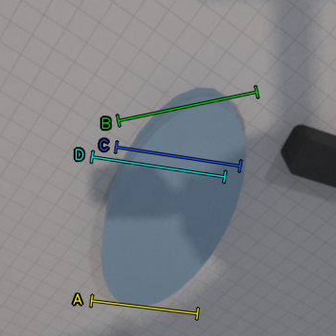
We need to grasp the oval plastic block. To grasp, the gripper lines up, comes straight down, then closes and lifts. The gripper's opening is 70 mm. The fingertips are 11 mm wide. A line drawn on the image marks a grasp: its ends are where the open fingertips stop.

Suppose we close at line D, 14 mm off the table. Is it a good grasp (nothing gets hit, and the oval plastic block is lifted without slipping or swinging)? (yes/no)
no
